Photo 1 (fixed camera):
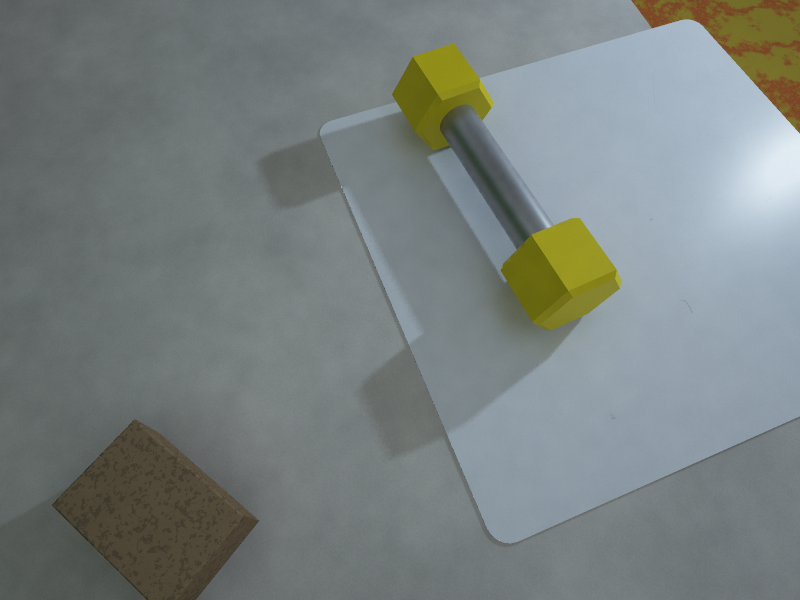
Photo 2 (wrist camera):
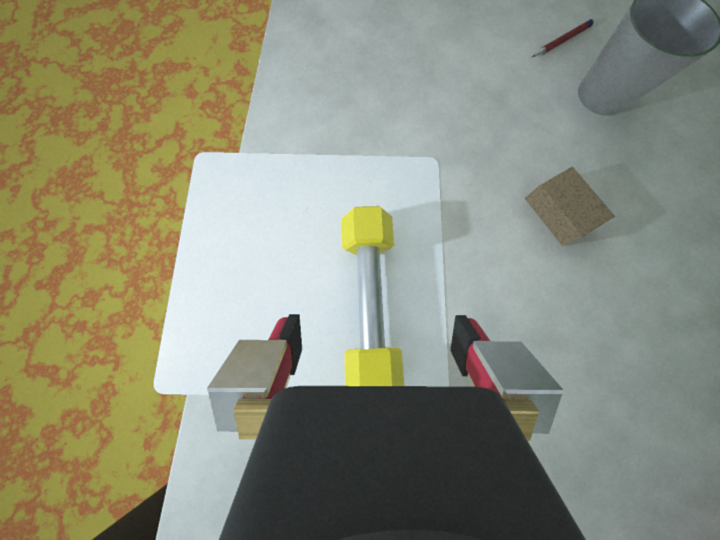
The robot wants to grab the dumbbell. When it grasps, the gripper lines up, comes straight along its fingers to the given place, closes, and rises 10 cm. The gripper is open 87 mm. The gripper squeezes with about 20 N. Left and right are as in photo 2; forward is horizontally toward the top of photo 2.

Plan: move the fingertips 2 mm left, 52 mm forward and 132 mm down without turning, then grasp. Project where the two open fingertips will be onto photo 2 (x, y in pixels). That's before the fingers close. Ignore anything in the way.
[326, 285] and [408, 286]

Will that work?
Yes

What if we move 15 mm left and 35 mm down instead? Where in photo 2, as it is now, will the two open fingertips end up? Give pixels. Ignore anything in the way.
[289, 333] and [414, 334]

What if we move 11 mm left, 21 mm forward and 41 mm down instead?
[299, 304] and [418, 305]

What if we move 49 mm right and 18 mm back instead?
[386, 364] and [541, 365]

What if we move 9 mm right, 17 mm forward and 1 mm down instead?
[317, 303] and [464, 304]

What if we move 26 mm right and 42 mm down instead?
[348, 333] and [469, 334]

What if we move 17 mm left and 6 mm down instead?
[274, 332] and [420, 333]

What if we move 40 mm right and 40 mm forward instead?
[370, 265] and [513, 266]

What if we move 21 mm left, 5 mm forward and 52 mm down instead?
[288, 328] and [403, 328]
